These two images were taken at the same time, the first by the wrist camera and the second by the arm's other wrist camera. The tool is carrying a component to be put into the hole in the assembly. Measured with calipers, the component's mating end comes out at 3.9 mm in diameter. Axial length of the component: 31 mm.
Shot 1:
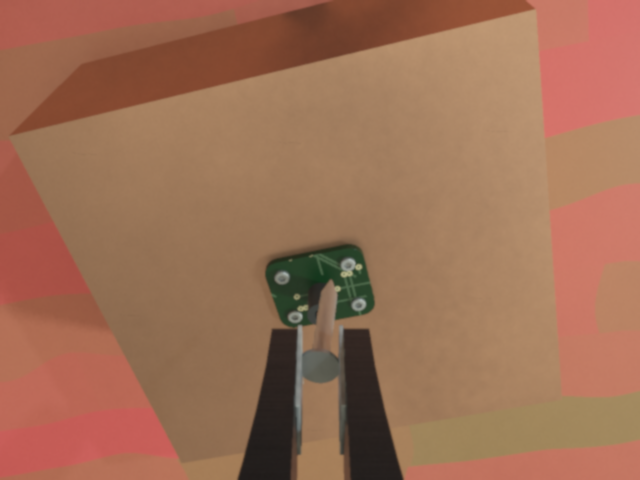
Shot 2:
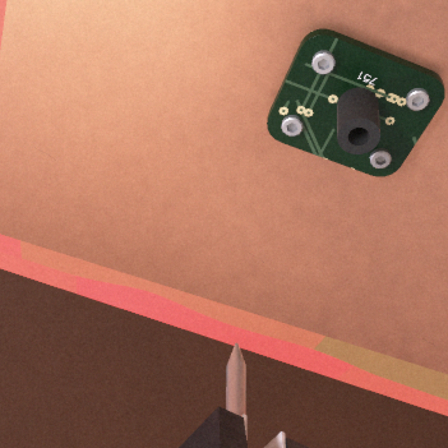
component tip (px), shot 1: (331, 280)
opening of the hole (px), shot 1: (321, 315)
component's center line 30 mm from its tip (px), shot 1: (319, 364)
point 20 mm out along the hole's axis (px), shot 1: (321, 358)
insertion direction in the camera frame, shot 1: [0.00, -0.53, 0.85]
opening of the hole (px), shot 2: (358, 136)
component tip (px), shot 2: (236, 343)
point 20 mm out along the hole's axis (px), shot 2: (360, 198)
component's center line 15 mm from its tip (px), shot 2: (235, 404)
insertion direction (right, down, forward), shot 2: [0.09, -0.75, 0.66]
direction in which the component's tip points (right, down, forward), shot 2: [0.01, -0.78, 0.62]
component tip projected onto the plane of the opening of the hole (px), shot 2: (248, 237)
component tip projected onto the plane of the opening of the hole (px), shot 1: (329, 213)
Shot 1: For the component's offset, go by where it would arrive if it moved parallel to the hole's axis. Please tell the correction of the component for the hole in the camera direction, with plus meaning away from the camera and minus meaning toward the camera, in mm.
+36.7 mm
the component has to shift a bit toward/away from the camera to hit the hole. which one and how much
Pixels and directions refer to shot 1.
away, 36.7 mm
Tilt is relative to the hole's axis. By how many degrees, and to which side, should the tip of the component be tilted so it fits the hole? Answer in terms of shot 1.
5° to the left
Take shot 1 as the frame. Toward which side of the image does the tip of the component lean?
Right
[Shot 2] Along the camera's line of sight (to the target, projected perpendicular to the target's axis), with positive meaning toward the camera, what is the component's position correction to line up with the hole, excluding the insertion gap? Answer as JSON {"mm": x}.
{"mm": 28.8}
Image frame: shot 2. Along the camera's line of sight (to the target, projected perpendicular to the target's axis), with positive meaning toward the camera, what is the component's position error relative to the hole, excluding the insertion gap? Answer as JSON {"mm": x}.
{"mm": -28.8}
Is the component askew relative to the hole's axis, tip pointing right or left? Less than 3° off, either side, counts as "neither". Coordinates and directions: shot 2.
left
